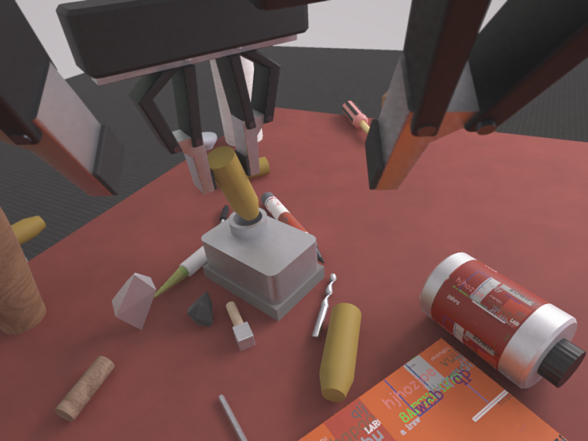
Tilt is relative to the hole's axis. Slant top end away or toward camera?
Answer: away

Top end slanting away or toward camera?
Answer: toward

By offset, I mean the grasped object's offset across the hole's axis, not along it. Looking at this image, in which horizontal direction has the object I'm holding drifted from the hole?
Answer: To the right.

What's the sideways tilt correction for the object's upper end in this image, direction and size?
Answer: Right, 13°
